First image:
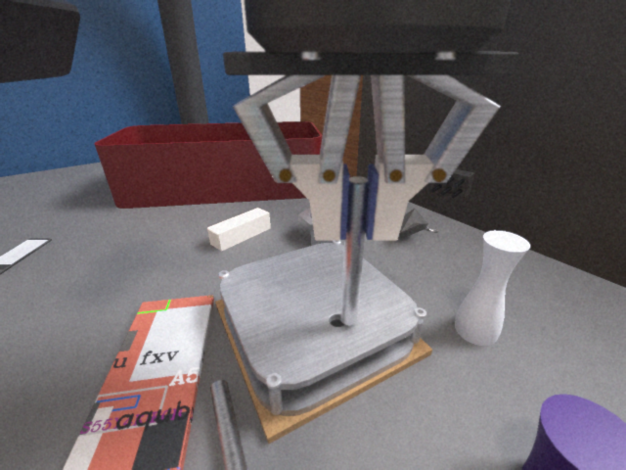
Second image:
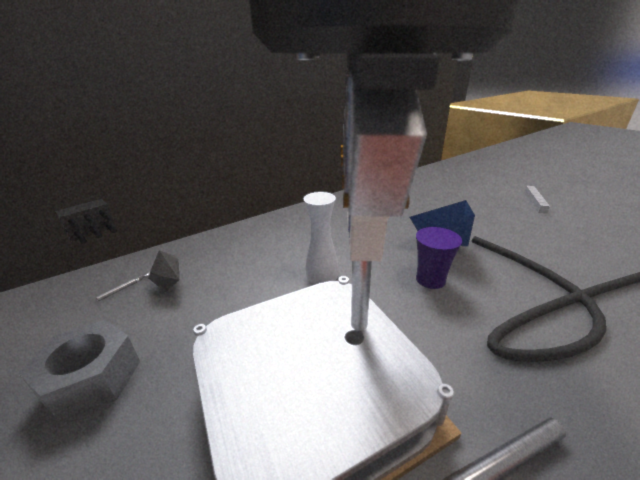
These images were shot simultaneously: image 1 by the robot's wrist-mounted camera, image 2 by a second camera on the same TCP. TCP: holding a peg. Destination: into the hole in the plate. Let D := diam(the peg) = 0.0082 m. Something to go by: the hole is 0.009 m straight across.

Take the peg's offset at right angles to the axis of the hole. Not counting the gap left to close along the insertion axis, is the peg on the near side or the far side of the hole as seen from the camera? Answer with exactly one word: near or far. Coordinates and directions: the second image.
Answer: far
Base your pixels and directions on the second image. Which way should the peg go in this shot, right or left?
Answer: It should go left.
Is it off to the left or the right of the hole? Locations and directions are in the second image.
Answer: right
